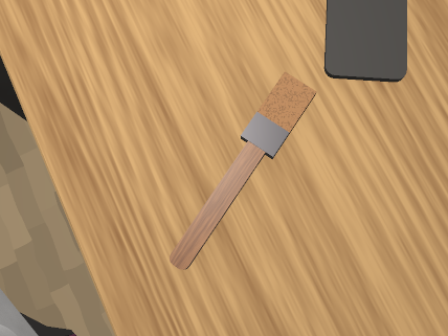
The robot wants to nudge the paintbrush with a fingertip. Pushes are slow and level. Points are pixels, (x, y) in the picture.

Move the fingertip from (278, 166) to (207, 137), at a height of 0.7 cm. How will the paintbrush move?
It slides, and turns counterclockwise by about 25° (seen from above).
